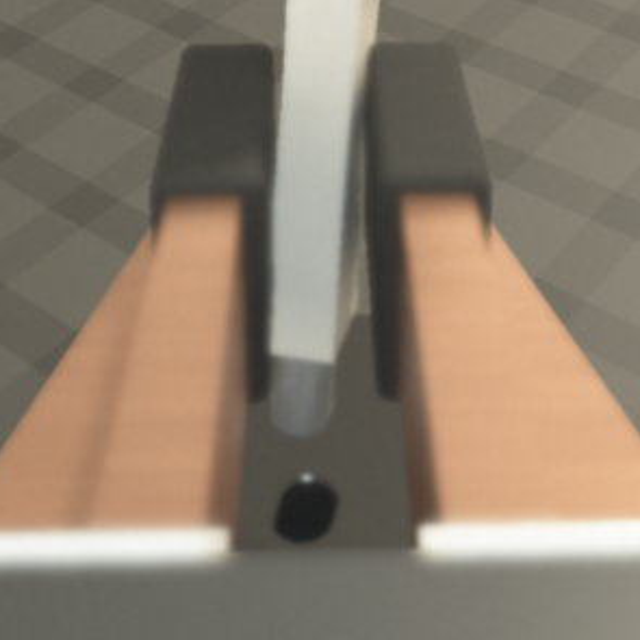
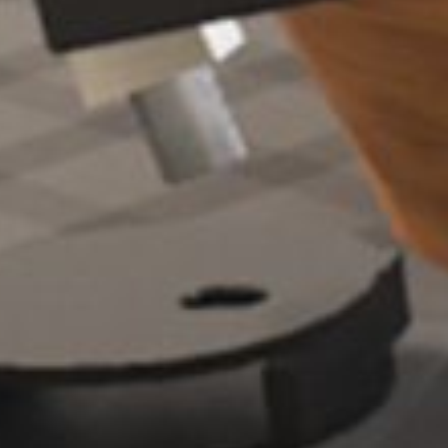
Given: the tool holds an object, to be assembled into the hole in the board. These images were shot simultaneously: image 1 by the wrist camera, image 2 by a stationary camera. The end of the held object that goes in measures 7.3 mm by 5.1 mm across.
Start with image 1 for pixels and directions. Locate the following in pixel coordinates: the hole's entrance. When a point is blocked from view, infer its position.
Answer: [304, 508]

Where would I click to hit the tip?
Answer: [301, 417]

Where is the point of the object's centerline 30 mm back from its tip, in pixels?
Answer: [327, 93]

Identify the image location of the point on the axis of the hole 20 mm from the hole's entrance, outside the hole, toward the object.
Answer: [296, 339]

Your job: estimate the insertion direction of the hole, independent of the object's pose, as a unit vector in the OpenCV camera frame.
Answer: [0.03, 0.90, 0.43]

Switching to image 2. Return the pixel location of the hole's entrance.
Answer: [224, 297]

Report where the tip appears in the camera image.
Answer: [205, 169]

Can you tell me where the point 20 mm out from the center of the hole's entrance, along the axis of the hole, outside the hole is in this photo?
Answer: [189, 67]

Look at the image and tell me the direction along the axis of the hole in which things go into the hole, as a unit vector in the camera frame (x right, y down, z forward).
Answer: [0.14, 0.91, 0.38]

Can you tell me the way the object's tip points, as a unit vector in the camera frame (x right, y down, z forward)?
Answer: [0.38, 0.89, 0.23]

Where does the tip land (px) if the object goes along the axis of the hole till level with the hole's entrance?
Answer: [224, 296]

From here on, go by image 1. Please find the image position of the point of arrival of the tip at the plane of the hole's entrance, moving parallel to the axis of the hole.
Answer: [305, 508]

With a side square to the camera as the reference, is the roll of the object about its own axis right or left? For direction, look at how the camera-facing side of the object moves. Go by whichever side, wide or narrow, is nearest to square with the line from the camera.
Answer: Left

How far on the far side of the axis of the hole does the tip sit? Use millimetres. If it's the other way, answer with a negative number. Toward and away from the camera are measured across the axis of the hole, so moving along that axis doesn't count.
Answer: 0.0

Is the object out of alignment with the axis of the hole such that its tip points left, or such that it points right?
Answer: Left

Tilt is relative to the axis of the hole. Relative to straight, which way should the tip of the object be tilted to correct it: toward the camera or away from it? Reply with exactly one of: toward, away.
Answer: away

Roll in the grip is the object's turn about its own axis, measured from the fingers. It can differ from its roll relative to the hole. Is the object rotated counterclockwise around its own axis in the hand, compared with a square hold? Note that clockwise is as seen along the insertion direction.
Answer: No

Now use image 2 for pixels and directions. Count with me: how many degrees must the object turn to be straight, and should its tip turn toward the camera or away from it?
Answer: 9.1 degrees, away from the camera.

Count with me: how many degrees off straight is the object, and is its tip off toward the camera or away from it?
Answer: 9.1 degrees, toward the camera.
